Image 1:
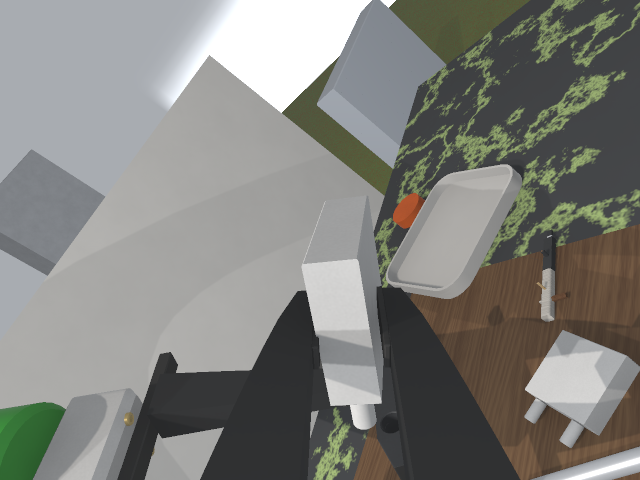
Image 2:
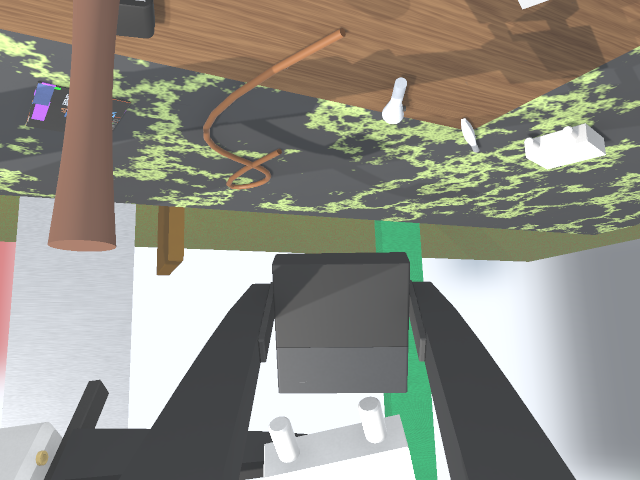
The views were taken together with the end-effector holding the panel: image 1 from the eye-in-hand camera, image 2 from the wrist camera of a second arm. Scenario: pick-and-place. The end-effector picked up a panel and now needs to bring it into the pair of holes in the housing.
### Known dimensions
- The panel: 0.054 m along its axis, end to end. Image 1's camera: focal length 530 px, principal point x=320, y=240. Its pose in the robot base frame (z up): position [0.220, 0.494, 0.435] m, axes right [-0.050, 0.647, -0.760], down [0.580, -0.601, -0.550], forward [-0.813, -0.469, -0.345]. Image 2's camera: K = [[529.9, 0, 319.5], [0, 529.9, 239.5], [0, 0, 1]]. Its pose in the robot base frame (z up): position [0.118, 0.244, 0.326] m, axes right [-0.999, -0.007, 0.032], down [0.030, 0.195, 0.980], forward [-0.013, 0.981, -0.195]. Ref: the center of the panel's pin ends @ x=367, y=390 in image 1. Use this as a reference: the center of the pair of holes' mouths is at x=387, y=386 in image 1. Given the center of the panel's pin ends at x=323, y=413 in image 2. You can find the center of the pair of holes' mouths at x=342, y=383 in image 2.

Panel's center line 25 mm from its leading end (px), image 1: x=355, y=319
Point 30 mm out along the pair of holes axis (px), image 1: x=353, y=320
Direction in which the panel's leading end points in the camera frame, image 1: [0.17, 0.91, 0.39]
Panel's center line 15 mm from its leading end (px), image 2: x=334, y=449
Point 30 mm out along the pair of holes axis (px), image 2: x=343, y=471
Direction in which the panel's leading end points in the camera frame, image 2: [-0.22, -0.86, -0.46]
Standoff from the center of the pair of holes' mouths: 6.9 mm
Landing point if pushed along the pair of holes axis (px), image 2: x=323, y=392
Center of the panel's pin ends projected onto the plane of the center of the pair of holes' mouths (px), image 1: x=375, y=404
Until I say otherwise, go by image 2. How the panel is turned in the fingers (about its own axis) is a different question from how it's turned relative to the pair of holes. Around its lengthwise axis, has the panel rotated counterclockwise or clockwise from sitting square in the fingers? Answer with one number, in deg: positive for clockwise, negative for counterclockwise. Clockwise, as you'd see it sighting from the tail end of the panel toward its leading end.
6.0
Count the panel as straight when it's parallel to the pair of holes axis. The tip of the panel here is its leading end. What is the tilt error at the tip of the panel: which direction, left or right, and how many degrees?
Left, 11.2°
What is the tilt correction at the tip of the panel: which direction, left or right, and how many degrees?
Right, 11.2°
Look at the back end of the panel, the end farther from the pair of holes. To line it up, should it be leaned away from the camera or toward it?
Toward it
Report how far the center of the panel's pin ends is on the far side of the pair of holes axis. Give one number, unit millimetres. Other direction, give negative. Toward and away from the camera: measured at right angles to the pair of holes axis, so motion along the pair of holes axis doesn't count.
-4.3
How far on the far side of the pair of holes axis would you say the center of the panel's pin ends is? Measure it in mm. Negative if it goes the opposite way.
-4.3
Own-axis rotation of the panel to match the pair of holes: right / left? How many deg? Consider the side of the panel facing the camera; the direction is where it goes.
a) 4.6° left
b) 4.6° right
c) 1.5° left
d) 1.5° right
a
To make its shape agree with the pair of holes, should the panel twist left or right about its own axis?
Left
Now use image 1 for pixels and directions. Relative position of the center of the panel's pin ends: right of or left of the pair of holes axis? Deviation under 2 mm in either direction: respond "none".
Left
